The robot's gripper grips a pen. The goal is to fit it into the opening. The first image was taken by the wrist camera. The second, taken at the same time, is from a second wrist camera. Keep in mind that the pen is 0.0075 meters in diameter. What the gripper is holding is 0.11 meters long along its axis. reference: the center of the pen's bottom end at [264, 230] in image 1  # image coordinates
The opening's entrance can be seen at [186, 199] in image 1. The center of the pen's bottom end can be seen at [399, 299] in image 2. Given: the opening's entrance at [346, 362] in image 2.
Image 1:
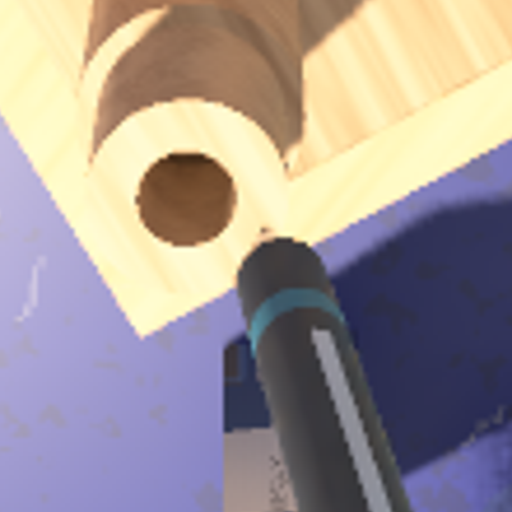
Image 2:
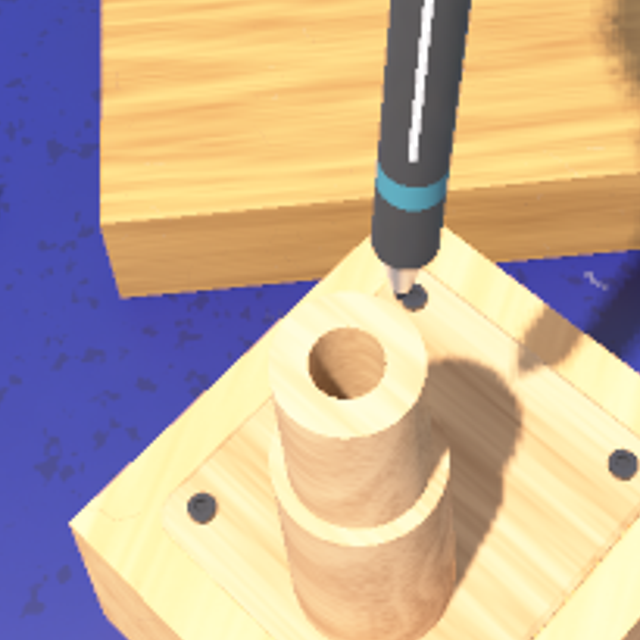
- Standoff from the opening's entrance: 9.5 mm
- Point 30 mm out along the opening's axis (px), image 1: [180, 325]
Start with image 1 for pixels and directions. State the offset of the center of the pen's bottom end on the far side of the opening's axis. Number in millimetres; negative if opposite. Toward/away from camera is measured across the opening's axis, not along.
-0.5
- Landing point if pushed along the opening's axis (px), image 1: [263, 193]
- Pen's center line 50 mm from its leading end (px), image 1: [344, 479]
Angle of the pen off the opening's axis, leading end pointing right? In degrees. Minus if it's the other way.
-6
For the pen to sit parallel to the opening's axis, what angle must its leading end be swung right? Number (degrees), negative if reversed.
6
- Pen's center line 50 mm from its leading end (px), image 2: [430, 8]
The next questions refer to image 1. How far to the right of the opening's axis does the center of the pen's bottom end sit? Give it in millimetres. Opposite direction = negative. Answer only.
6.9
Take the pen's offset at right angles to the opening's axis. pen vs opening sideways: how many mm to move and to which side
6.9 mm, left
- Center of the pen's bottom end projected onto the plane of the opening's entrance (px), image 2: [402, 342]
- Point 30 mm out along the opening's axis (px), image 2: [328, 218]
